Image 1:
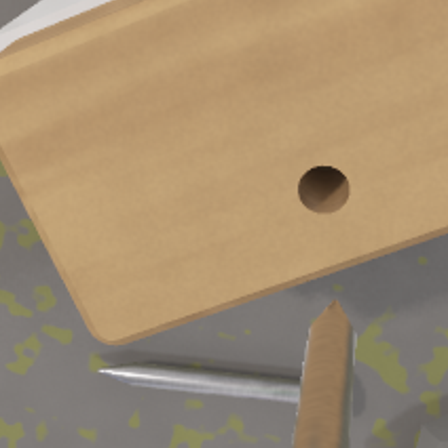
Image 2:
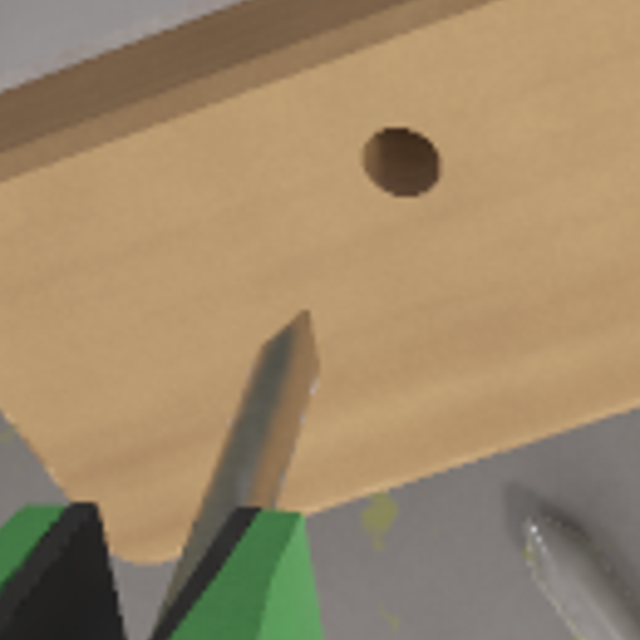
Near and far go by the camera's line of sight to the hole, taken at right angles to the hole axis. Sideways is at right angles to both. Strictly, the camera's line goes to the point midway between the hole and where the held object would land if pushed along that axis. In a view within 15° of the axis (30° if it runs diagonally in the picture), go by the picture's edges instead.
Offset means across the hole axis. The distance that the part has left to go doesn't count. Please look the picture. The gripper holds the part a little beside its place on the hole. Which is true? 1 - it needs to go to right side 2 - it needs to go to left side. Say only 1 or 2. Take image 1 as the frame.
2
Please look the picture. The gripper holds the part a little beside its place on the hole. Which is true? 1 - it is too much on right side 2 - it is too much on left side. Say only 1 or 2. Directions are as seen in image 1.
1
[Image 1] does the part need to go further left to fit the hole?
yes
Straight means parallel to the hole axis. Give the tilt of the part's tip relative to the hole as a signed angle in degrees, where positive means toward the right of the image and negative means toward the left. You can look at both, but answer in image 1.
+2.7°
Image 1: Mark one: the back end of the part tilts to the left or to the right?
left
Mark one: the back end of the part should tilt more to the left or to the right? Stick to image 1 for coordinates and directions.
right
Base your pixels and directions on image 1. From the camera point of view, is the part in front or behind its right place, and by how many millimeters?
Behind, 2 mm
